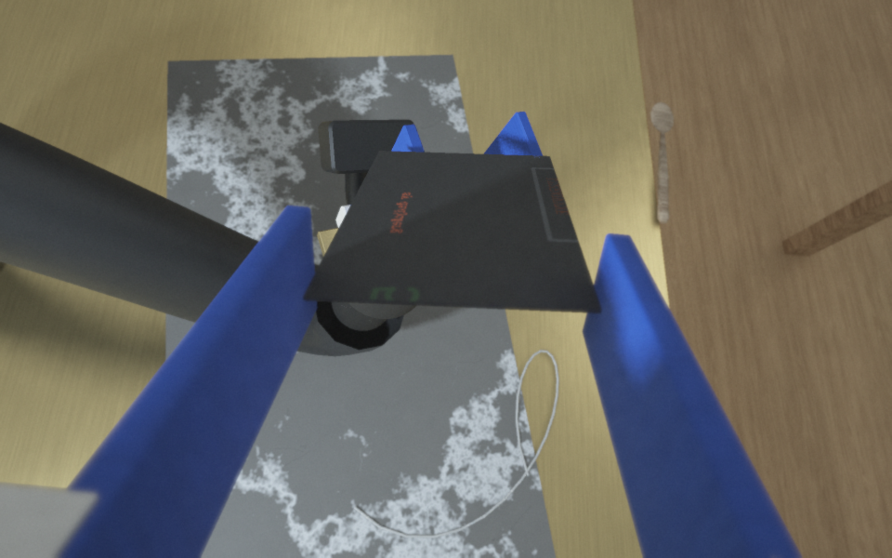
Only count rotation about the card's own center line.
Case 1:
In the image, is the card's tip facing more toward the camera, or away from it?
Away
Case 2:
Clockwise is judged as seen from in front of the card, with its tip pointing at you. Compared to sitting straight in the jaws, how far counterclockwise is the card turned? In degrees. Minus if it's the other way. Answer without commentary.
-3.1
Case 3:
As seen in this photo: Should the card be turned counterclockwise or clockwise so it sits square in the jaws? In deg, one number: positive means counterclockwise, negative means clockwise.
-3.1
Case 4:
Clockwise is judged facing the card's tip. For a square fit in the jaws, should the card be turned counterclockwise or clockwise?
Counterclockwise
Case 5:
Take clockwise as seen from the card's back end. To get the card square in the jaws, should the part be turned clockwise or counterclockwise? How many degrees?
3.1° clockwise
